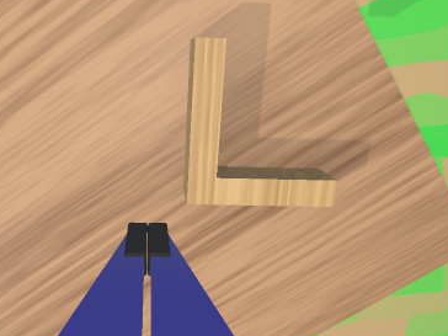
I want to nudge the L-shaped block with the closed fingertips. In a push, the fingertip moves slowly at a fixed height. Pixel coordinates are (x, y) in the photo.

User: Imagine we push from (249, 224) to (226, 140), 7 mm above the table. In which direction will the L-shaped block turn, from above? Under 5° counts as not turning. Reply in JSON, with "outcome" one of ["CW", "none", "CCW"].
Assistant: {"outcome": "none"}

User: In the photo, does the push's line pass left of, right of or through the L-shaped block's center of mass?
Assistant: Through it

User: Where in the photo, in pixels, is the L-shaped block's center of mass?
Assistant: (231, 150)

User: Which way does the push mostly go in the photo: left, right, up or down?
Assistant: up
